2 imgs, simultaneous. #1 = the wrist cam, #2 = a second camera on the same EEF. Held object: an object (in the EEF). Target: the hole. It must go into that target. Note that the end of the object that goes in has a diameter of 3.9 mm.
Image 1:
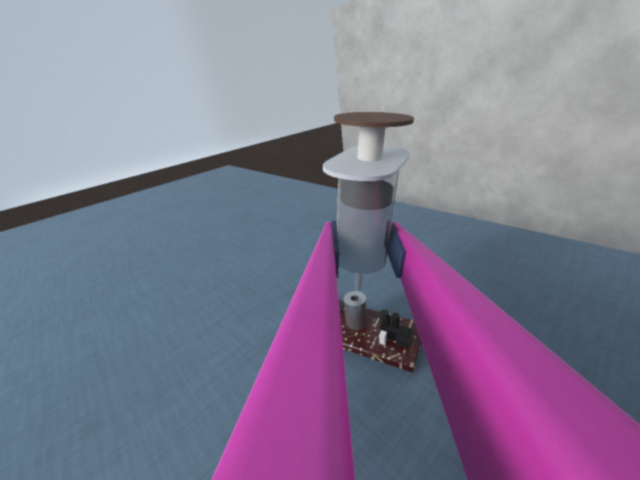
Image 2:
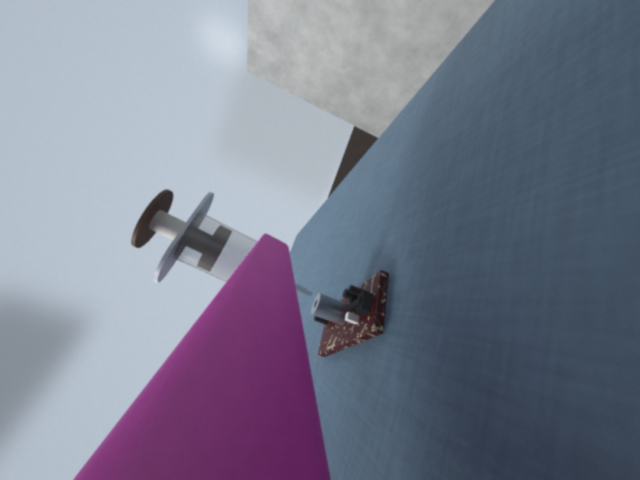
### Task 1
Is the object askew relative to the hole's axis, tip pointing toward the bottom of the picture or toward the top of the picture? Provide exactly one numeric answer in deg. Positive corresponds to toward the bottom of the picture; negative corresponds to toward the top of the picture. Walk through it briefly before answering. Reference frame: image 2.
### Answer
Tip at (310, 294)
50 mm back along its center line: (219, 250)
If it were straight, that would be at (216, 258)
The difference has a component of 8.6 px toward the top of the picture
At about 2.14 px/mm, that's 8.6 / 2.14 = 4.0 mm
Its rear end leans asin(4.0 / 50) = 5° that way, so its tip points toward the bottom of the picture
Final answer: 5

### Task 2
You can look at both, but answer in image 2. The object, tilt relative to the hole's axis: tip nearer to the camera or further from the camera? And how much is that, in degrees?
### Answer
6° further

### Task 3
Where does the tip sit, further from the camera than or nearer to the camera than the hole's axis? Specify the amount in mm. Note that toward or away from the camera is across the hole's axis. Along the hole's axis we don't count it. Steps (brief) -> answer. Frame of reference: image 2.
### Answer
Image 2: tip at (310, 294), hole at (315, 303)
Image 1: tip at (357, 288), hole at (354, 298)
Let g be the gap along the axis, d the offset away from image 2's camera, and s the offset downward in image 2
s ≈ -3.4 mm
In image 2 it looks 3.9 mm out along the axis: 0.97 g + 0.24 d = 3.9
In image 1 it looks 2.1 mm across the axis (right is positive): -0.66 d - 0.75 s = 2.1
Solving: g = 3.9 mm, d = 0.7 mm
Final answer: 0.7 mm further
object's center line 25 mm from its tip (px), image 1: (361, 247)
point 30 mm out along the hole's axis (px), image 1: (350, 248)
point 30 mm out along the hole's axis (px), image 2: (260, 282)
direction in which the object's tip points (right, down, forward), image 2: [0.85, 0.46, 0.25]
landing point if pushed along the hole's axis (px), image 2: (317, 297)
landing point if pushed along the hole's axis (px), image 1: (358, 294)
